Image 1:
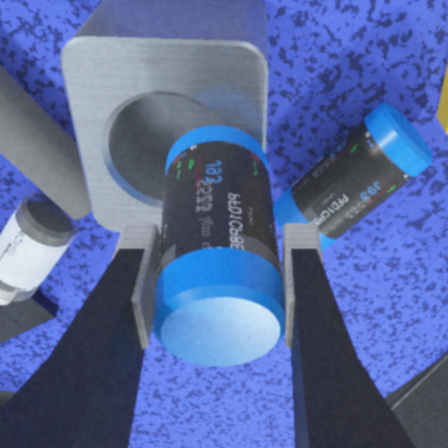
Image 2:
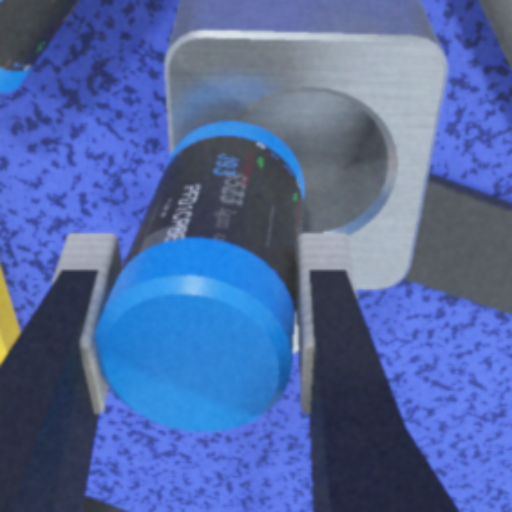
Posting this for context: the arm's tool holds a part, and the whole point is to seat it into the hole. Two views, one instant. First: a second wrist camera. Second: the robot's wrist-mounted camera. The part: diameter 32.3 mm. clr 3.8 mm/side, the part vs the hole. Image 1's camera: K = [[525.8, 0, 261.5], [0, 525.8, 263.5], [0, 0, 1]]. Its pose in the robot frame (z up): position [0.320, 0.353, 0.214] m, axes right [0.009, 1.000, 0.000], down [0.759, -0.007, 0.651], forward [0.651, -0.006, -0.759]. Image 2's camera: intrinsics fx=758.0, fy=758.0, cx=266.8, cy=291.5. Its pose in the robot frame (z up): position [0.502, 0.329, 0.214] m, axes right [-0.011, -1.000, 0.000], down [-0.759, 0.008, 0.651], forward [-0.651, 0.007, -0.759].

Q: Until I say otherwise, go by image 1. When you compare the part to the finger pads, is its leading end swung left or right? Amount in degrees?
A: Left, 4 degrees

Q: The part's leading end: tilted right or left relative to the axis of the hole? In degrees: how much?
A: Left, 6 degrees

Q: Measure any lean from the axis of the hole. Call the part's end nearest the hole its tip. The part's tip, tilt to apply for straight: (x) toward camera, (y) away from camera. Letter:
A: y

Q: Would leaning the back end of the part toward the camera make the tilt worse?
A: No

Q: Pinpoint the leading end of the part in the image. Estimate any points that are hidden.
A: (217, 165)

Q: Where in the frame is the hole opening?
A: (168, 155)

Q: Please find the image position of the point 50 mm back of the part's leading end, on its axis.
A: (219, 282)

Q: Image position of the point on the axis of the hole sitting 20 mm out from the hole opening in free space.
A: (159, 188)

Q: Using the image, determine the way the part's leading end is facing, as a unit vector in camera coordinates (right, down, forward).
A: [-0.07, -0.73, 0.68]

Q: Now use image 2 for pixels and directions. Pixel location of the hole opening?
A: (305, 172)

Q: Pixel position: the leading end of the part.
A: (234, 184)

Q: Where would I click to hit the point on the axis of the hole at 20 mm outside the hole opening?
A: (308, 221)

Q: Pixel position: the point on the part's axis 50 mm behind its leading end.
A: (205, 307)

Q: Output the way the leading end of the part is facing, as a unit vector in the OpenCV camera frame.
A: [0.07, -0.56, 0.83]

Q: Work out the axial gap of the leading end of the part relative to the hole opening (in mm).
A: 5.8 mm

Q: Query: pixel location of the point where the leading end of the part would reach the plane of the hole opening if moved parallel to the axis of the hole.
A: (235, 171)

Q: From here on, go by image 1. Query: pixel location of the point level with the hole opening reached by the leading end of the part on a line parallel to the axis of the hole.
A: (218, 156)

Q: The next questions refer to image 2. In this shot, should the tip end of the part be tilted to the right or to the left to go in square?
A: It should be tilted to the left.

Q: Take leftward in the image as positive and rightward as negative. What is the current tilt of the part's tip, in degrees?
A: -4°

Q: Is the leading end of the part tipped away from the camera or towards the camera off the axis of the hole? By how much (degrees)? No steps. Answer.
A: Away, 7 degrees
